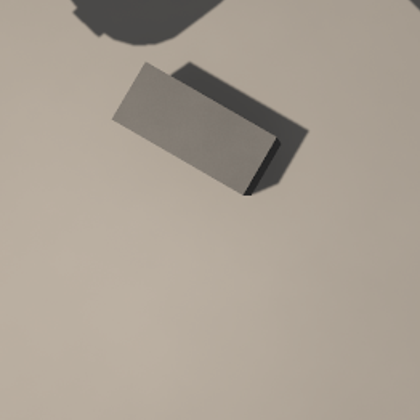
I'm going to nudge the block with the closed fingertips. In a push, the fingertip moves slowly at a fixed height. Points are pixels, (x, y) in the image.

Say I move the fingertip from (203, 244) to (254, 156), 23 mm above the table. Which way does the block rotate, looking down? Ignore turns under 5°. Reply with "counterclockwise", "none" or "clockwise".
counterclockwise
